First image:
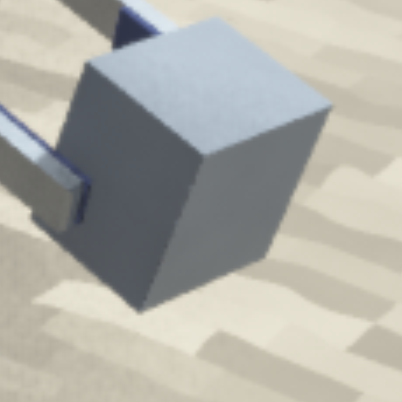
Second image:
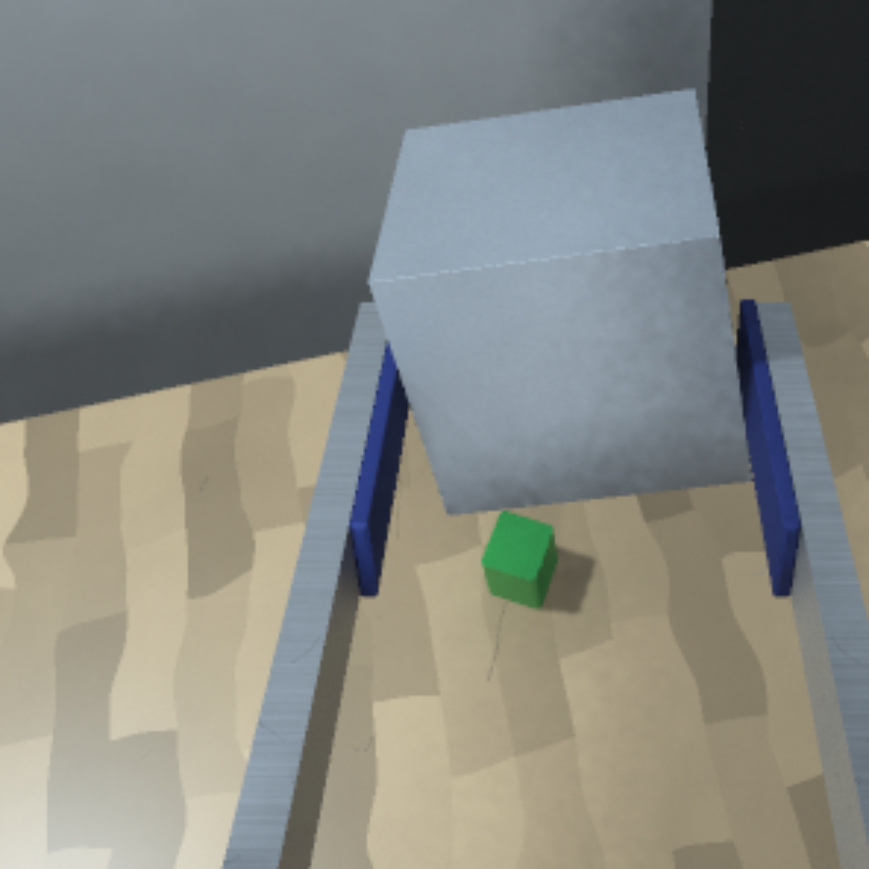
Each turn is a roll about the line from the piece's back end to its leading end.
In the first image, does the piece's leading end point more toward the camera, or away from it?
toward

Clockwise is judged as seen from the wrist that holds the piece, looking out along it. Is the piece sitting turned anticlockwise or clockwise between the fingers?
anticlockwise

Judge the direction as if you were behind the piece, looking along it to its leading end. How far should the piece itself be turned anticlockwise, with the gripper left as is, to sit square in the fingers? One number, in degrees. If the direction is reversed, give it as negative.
-10

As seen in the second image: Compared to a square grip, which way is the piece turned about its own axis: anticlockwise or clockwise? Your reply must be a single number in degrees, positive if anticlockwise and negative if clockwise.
+10

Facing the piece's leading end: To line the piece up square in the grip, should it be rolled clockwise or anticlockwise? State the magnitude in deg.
anticlockwise, 10 deg
